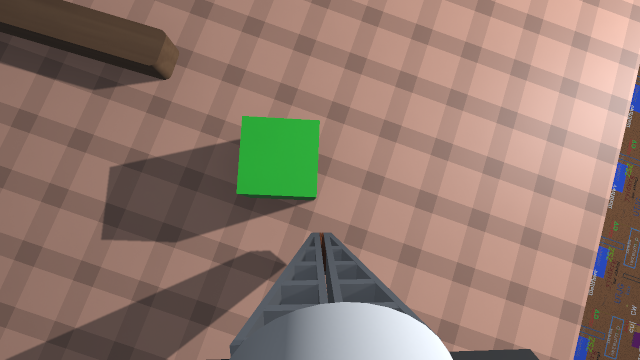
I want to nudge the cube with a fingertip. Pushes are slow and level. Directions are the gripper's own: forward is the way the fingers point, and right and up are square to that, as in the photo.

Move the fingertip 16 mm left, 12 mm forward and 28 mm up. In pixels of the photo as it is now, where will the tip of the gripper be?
[292, 188]

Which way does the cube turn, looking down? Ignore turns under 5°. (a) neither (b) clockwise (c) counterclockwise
a
